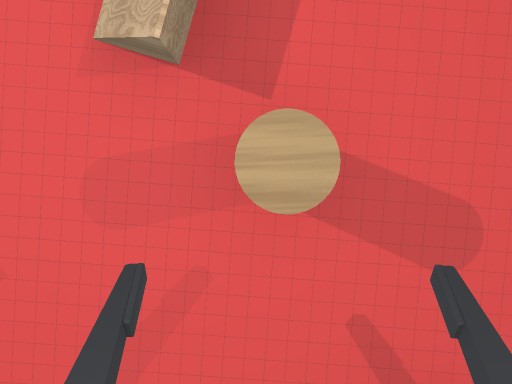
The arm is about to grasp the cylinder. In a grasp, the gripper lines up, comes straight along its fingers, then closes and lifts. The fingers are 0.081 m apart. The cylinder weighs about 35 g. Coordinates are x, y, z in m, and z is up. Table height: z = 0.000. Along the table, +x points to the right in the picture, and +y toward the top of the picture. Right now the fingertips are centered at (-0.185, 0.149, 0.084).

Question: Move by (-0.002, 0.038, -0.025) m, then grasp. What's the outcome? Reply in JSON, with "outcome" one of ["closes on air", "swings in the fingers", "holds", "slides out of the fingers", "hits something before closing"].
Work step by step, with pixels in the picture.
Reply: Open fingertips: (156, 140) and (402, 141)
Their height above the table: 0.059 m
Way in: clear.
The fingers overlap it by 0.024 m from their tips.
Width at the pads: 0.030 m
Once gripped, the pads press on it head-on.
Weight: about 35 g
Center of mass: (280, 162)
The pads can hold that.
Answer: {"outcome": "holds"}

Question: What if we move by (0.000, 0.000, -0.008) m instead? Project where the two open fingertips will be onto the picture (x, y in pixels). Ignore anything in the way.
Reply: (152, 264) and (421, 265)

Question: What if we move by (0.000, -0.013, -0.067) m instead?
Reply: (181, 266) and (374, 267)

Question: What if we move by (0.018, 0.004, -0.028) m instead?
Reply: (218, 240) and (456, 242)

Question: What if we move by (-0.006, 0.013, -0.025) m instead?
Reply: (145, 215) and (388, 217)

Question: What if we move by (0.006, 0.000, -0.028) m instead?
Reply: (180, 252) and (419, 254)

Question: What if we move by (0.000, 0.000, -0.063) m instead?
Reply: (179, 237) and (376, 238)

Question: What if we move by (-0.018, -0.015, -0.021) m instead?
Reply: (104, 303) and (352, 304)

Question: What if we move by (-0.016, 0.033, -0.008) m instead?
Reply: (97, 155) and (370, 156)
